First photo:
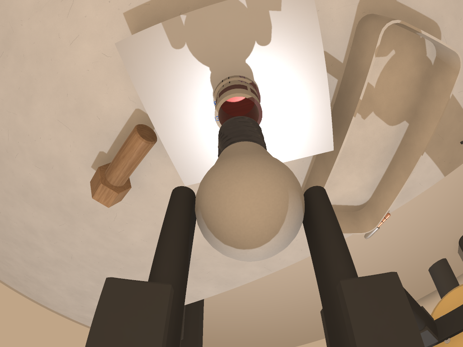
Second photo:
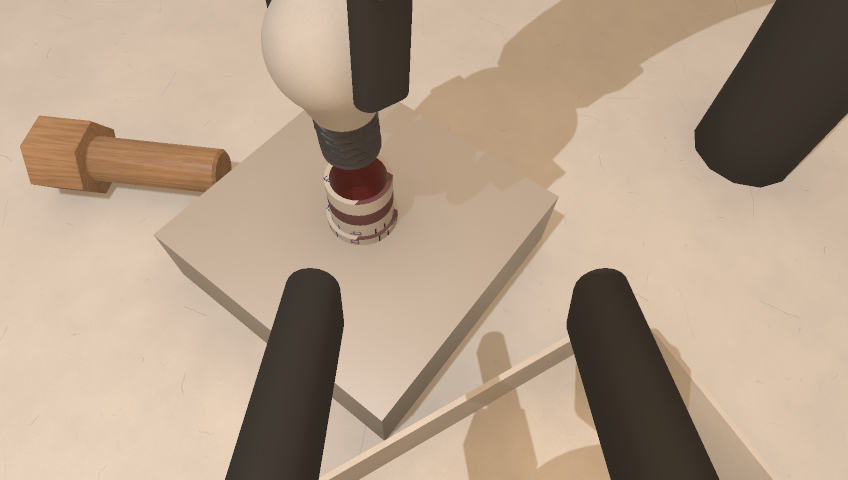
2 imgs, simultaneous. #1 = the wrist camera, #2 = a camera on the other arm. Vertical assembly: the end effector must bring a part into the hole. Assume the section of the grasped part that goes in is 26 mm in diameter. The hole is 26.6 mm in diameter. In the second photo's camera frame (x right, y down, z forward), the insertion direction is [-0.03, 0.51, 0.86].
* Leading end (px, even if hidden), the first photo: [240, 134]
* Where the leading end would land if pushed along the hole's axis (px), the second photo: [355, 177]
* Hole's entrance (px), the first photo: [238, 115]

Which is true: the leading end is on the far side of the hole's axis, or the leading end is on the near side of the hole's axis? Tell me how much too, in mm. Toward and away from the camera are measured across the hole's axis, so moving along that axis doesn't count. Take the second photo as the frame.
Near side, 1 mm
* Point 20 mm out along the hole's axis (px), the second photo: [354, 147]
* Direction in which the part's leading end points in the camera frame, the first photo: [-0.06, -0.67, 0.74]

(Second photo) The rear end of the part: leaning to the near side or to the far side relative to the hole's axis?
Near side

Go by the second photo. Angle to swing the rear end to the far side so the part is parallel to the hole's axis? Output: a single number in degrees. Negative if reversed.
3.0

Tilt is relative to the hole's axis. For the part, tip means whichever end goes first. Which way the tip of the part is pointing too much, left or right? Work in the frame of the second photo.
It points too much to the right.
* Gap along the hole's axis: 22 mm
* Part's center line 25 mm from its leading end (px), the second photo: [344, 106]
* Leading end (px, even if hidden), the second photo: [351, 146]
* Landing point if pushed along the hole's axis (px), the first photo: [238, 117]
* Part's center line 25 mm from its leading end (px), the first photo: [243, 161]

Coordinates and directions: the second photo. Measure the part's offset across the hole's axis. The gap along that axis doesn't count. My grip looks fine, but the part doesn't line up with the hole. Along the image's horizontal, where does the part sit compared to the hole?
To the left of it.

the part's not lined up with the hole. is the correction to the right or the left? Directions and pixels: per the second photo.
to the right
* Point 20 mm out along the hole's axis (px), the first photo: [240, 130]
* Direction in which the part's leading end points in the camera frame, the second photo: [0.00, 0.46, 0.89]
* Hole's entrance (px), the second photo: [358, 176]

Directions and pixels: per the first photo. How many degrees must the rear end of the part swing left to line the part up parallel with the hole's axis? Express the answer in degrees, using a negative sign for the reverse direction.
1.4

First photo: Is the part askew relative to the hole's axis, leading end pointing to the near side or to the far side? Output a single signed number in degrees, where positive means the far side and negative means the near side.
-3.2

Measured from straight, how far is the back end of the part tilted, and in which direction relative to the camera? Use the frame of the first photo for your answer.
3.2°, away from the camera
